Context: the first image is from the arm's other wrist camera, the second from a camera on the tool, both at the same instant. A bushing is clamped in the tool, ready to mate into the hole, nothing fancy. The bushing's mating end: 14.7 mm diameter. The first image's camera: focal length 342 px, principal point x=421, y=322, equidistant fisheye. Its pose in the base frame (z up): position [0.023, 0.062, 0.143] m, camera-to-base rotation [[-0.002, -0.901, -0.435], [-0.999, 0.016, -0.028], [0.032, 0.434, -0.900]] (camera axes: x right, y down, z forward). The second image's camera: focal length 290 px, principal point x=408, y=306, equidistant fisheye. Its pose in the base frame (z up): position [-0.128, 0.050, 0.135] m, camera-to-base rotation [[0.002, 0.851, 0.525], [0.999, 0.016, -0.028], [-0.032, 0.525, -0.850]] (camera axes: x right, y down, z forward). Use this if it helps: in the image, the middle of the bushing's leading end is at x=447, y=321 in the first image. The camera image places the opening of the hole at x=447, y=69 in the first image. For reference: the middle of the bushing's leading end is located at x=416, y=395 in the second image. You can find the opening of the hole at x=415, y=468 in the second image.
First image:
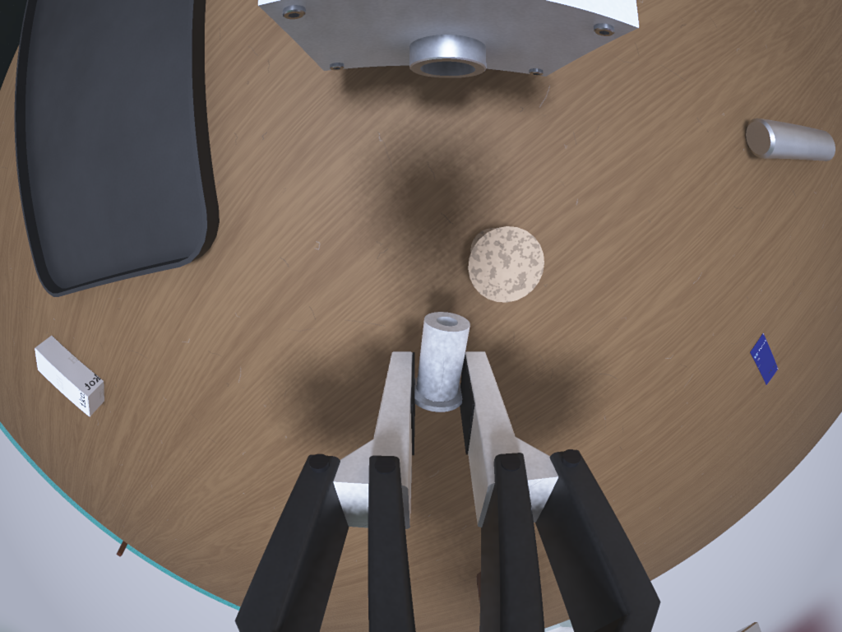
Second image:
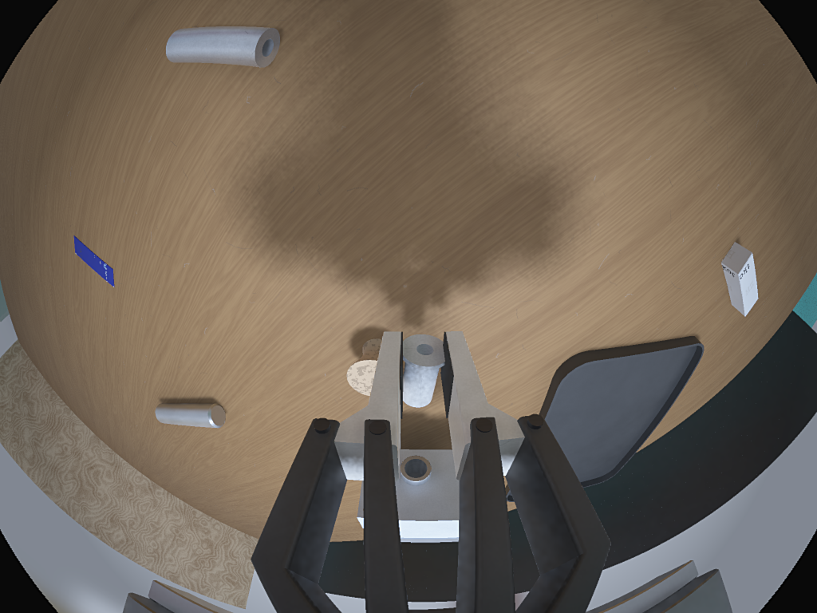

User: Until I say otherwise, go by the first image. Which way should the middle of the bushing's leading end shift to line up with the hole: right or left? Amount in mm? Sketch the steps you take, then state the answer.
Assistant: Tip at x=447, y=321, hole at x=447, y=69
Gap along the axis ≈ 75.6 mm
Pushed straight in, it lands at x=451, y=70
Its miss has a component of 3.2 px right
Scale that way ≈ 3.7 px/mm
Offset = 3.2 / 3.7 = 0.9 mm
Final answer: 0.9 mm left
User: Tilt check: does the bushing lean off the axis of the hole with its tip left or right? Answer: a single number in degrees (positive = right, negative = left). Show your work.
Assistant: Tip at x=447, y=321
20 mm back along its center line: x=439, y=374
If it were straight, that would be at x=445, y=373
The difference has a component of 5.8 px left
At about 2.91 px/mm, that's 5.8 / 2.91 = 2.0 mm
Its tail end leans asin(2.0 / 20) = 6° that way, so its tip points right
Final answer: +6
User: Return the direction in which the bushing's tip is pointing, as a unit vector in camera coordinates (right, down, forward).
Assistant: [0.10, -0.90, -0.42]
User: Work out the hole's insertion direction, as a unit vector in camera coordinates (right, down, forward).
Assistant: [0.00, -0.90, -0.43]
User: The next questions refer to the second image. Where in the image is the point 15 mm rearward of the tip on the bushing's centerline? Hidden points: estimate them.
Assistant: x=420, y=373
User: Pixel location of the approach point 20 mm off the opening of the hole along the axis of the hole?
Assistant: x=416, y=454
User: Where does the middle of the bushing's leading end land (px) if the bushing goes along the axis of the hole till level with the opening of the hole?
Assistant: x=414, y=467
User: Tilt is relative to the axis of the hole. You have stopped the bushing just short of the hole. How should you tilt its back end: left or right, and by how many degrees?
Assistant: Left, 6°
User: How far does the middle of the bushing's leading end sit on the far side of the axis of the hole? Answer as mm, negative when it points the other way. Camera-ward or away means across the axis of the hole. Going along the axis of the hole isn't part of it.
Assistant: +0.8
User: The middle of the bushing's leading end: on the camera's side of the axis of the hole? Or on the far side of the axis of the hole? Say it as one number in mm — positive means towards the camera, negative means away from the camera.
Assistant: -0.8
